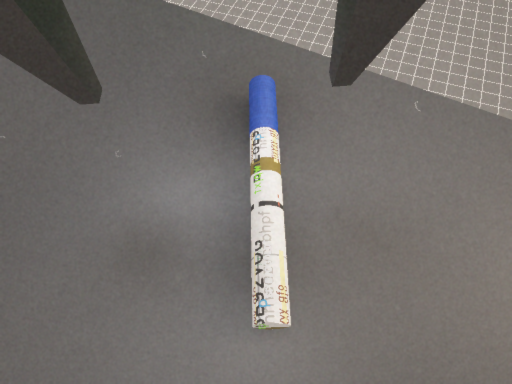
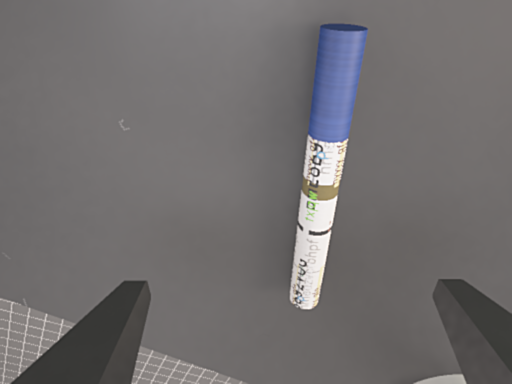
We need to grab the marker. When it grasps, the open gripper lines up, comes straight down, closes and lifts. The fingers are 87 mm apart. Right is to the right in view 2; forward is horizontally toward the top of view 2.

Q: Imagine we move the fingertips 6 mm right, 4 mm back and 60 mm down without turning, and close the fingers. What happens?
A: It's held firmly, and lifts cleanly.

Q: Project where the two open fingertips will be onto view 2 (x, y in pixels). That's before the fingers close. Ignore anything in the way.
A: (196, 189) and (389, 188)

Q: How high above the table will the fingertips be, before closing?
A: 7 mm
